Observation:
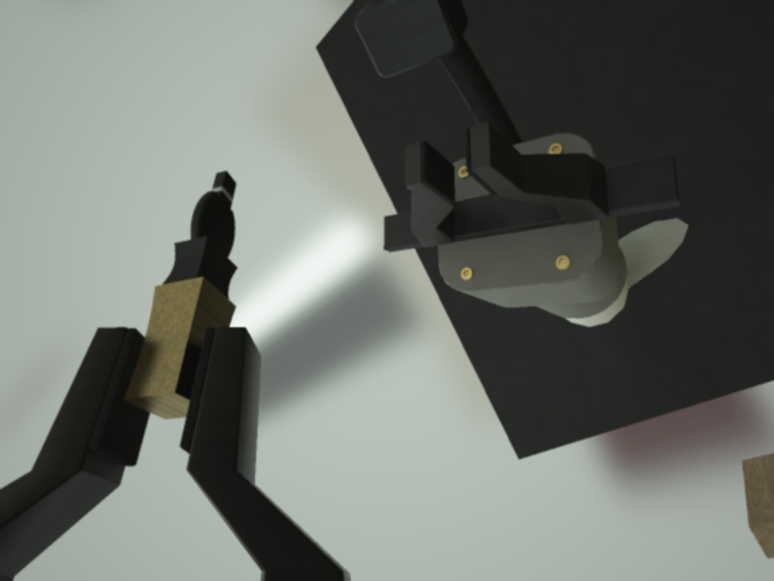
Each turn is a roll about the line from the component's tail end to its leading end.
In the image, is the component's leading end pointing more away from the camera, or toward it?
away

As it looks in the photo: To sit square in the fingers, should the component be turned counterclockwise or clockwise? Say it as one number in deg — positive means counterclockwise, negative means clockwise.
-17

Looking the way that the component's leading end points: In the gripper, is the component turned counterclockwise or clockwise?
counterclockwise
